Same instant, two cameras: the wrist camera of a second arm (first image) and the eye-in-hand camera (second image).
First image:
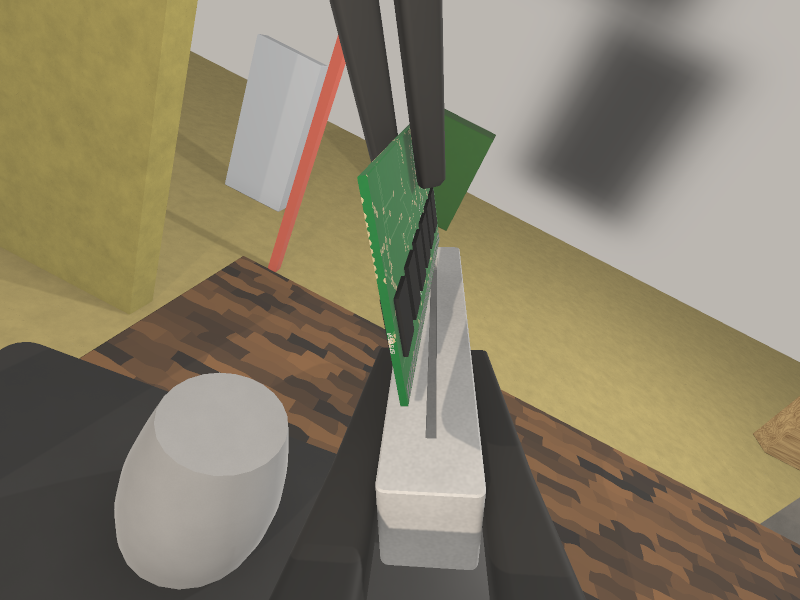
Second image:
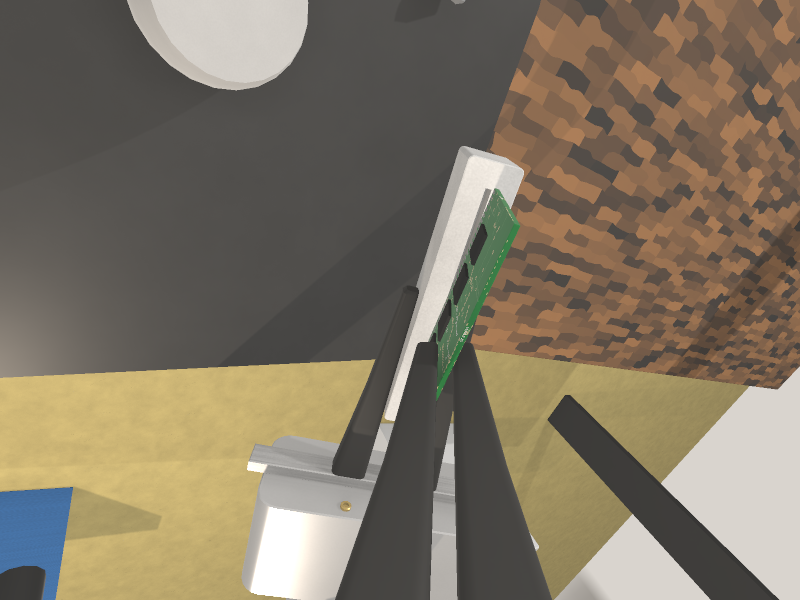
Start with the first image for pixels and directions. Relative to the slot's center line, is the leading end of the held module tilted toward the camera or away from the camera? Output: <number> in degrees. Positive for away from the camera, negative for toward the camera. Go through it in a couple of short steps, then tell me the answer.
Leading end at (426, 297)
30 mm back along its center line: (412, 196)
If it were straight, that would be at (427, 195)
The difference has a component of 0.3 px away from the camera
At about 1.05 px/mm, that's 0.3 / 1.05 = 0.3 mm
Its tail end leans asin(0.3 / 30) = 1° that way, so its leading end points toward the camera
So: -1
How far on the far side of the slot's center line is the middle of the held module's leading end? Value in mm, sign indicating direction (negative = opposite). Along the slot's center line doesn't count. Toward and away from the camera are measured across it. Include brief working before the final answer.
The first image: leading end at (426, 297), slot at (433, 318)
The second image: leading end at (444, 308), slot at (446, 307)
Let g be the gap along the axis, d the offset away from the first image's camera, and s the offset to the right in the first image
s ≈ -2.1 mm
In the first image it looks 5.9 mm out along the axis: 0.86 g + 0.51 d = 5.9
In the second image it looks 0.2 mm out along the axis: 0.48 g - 0.76 d + 0.44 s = 0.2
Solving: g = 5.6 mm, d = 2.1 mm
So: 2.1
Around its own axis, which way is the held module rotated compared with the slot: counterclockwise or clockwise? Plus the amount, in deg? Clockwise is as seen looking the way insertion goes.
4° clockwise
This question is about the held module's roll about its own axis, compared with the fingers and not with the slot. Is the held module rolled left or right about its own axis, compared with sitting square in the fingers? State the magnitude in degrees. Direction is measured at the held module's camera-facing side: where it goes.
21° left
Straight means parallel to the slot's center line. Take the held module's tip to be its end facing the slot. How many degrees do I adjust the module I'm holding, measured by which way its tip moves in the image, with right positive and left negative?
-7°
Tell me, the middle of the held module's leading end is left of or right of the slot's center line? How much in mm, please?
2.1 mm left
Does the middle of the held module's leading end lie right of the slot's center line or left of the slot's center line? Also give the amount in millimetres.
2.1 mm left
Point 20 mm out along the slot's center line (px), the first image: (434, 254)
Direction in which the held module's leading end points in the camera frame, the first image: [0.15, 0.88, 0.46]
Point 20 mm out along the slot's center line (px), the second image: (453, 334)
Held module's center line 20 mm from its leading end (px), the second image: (444, 334)
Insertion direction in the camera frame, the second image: [-0.03, -0.45, 0.89]
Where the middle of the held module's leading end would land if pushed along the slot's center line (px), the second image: (442, 301)
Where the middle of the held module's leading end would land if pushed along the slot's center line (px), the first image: (426, 314)
